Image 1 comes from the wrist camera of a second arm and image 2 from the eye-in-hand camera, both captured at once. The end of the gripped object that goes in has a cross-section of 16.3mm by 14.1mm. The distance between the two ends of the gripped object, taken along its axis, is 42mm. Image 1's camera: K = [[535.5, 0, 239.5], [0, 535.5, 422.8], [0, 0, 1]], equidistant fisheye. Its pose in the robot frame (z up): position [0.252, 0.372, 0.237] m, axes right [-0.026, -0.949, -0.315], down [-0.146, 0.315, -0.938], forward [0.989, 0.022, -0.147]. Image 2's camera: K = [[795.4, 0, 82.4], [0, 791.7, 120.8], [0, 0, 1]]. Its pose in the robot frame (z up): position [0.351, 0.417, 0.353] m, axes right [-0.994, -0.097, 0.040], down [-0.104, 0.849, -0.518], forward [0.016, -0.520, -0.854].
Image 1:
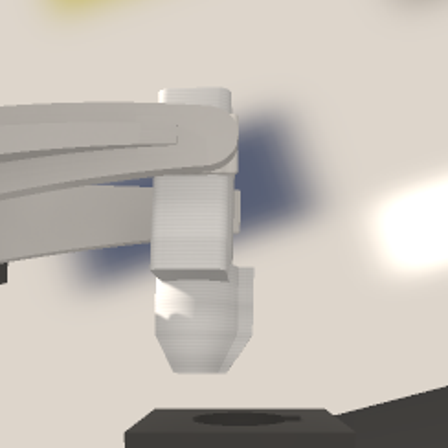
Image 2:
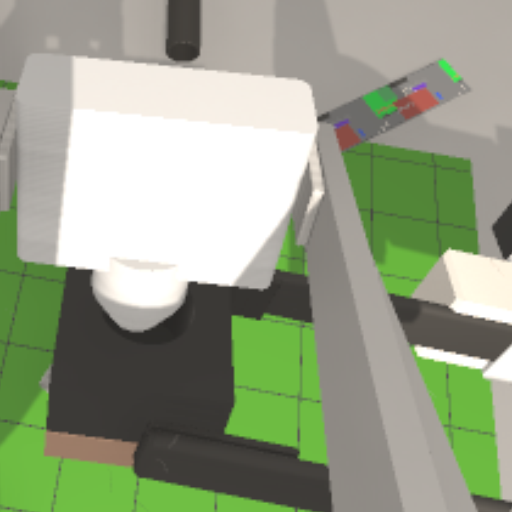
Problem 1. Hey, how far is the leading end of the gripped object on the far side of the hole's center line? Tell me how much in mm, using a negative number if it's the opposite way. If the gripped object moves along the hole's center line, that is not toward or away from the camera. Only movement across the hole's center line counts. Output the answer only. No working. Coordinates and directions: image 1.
2.7
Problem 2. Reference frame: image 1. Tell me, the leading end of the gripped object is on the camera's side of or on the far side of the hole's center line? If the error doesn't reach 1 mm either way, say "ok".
far side
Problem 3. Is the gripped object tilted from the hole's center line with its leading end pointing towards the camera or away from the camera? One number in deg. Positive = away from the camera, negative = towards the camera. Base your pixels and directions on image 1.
-1
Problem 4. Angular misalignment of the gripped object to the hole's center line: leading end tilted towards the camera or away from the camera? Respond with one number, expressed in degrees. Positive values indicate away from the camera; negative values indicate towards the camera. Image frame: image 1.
-1
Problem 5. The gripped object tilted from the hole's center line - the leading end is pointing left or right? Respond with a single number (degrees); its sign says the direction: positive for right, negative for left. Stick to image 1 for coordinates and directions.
-1
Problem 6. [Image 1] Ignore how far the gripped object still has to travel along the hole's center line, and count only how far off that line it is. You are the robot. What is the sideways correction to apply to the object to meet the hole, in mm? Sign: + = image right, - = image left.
+7.2 mm
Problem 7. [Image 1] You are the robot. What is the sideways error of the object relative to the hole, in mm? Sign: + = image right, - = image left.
-7.2 mm
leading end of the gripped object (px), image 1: (196, 373)
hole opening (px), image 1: (239, 418)
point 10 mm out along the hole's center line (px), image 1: (239, 357)
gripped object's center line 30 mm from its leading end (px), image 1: (200, 198)
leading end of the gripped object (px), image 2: (135, 310)
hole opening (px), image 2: (146, 303)
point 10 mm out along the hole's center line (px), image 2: (154, 264)
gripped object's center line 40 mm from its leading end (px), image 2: (164, 106)
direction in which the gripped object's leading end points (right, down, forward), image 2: [-0.05, 0.77, 0.63]
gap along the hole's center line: 7.4 mm
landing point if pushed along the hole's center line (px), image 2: (129, 338)
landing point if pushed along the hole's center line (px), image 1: (196, 416)
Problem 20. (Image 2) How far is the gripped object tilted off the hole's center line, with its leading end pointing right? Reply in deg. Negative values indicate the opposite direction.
1
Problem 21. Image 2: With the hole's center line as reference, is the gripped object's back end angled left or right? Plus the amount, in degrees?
left, 1°
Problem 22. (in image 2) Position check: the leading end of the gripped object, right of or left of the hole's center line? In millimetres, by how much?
left, 1.6 mm
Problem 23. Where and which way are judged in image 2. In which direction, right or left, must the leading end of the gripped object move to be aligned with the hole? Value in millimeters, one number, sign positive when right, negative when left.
1.6
